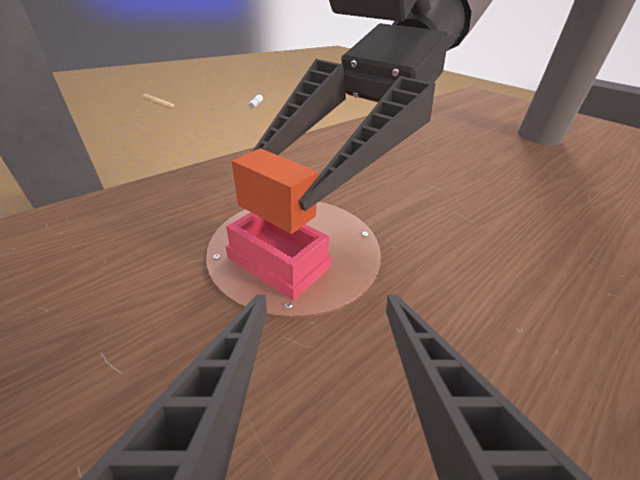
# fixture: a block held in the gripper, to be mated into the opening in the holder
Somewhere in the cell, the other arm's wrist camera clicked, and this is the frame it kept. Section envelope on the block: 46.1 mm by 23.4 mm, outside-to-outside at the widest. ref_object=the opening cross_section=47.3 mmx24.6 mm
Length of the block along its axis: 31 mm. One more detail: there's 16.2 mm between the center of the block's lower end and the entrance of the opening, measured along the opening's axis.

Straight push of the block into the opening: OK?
Yes. It's lined up and straight, so slide it straight in.
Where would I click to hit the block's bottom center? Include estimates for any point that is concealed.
[276, 211]
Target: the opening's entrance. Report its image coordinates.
[277, 230]
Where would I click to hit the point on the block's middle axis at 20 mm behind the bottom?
[274, 183]
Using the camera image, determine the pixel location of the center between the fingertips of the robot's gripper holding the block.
[269, 190]
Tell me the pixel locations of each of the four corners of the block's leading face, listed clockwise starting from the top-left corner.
[237, 205], [263, 191], [316, 216], [291, 234]
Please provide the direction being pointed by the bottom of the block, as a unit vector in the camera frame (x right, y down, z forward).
[-0.04, 0.77, 0.64]
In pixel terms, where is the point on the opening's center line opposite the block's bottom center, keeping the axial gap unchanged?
[276, 211]
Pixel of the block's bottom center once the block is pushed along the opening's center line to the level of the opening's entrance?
[277, 230]
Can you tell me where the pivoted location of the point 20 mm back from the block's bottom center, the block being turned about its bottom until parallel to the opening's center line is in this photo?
[275, 183]
